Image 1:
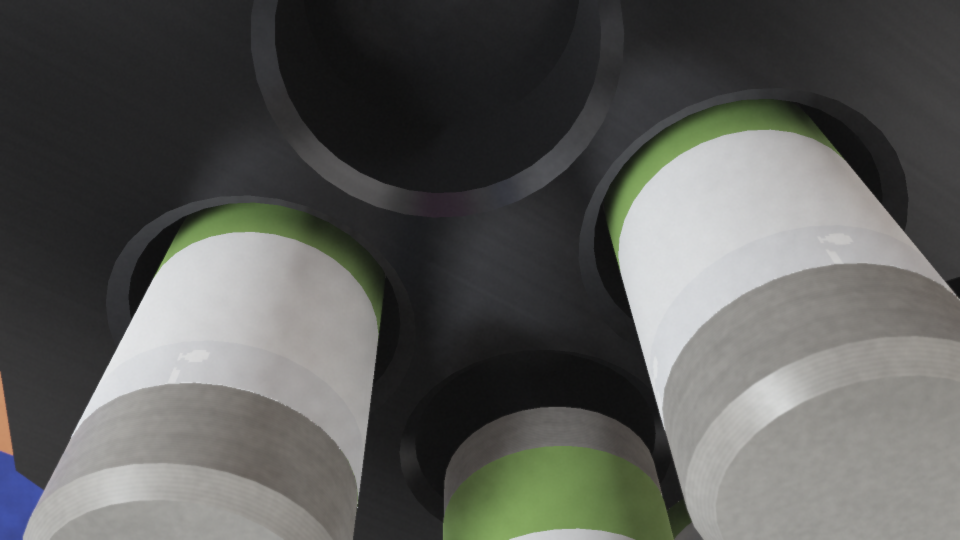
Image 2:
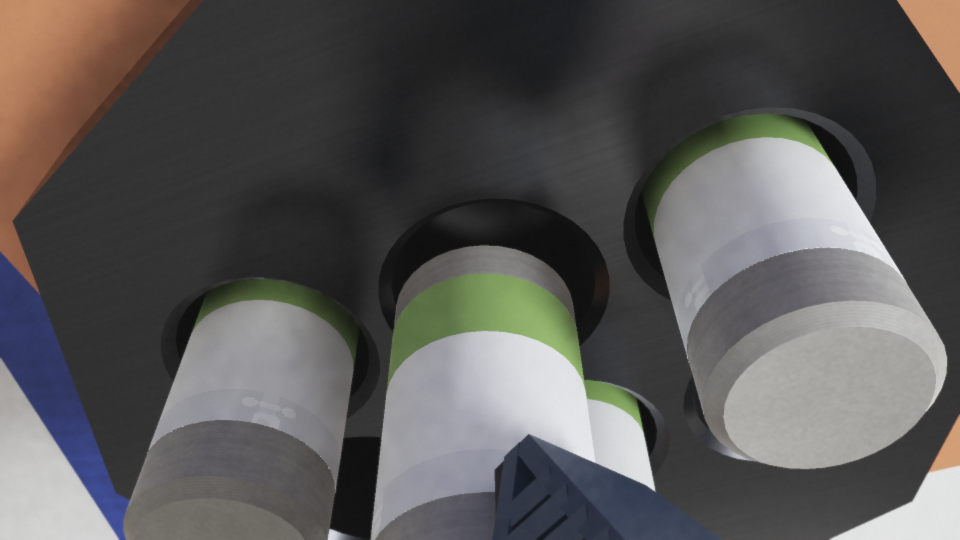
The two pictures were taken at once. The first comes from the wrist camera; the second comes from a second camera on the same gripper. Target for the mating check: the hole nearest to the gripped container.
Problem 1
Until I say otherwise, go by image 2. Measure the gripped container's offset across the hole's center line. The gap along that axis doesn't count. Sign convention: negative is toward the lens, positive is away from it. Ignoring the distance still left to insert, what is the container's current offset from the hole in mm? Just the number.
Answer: 0.7

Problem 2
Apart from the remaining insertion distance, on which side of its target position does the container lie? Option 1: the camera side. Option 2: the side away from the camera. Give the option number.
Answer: 2

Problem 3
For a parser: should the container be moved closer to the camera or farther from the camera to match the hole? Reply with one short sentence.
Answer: It should be moved closer to the camera.

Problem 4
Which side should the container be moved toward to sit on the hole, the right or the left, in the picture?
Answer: right

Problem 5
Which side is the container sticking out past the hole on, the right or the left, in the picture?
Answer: left

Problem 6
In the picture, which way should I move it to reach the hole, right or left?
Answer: right
